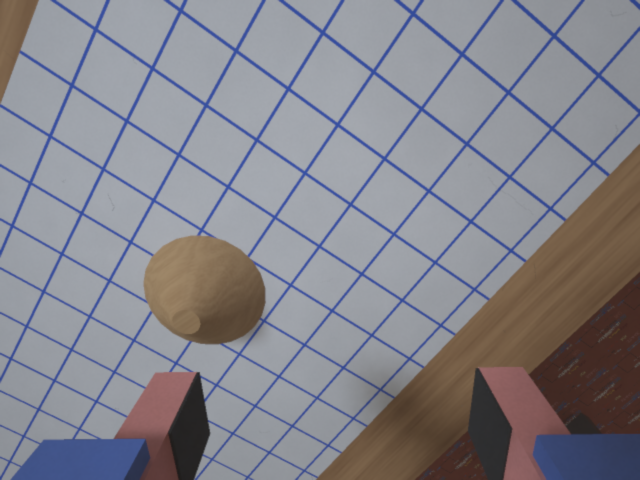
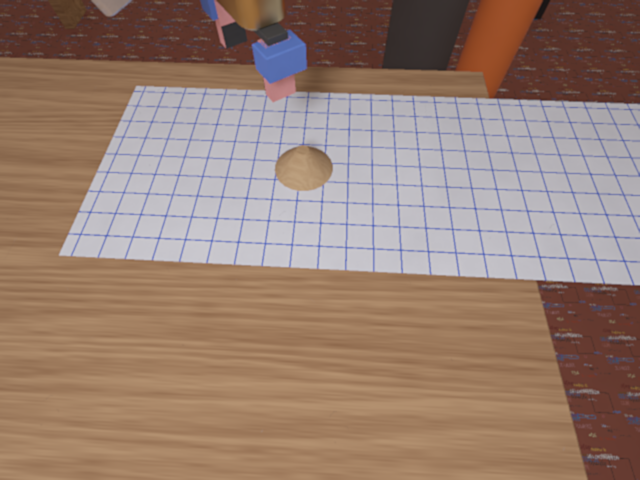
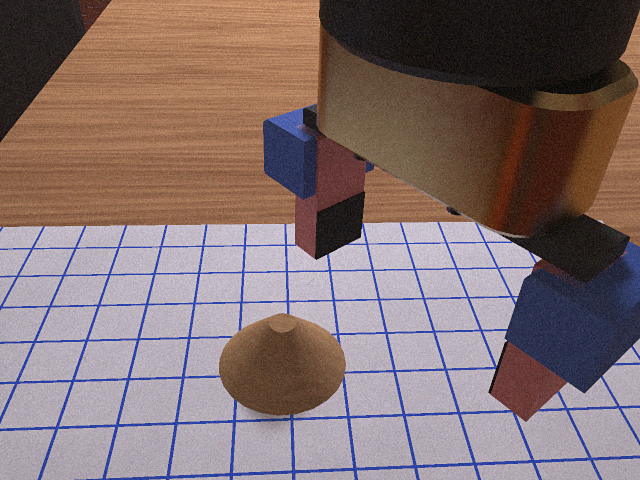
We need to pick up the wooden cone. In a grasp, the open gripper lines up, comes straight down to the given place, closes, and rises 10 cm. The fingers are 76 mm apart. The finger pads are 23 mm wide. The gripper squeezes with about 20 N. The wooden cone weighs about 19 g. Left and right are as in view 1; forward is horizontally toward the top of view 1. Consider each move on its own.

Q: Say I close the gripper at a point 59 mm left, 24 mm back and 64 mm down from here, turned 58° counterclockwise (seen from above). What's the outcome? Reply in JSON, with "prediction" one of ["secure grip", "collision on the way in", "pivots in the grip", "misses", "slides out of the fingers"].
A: {"prediction": "slides out of the fingers"}

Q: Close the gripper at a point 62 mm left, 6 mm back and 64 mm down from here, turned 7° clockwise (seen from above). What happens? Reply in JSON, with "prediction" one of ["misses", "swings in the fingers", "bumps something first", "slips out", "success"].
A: {"prediction": "slips out"}

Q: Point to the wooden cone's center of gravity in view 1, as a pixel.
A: (199, 301)
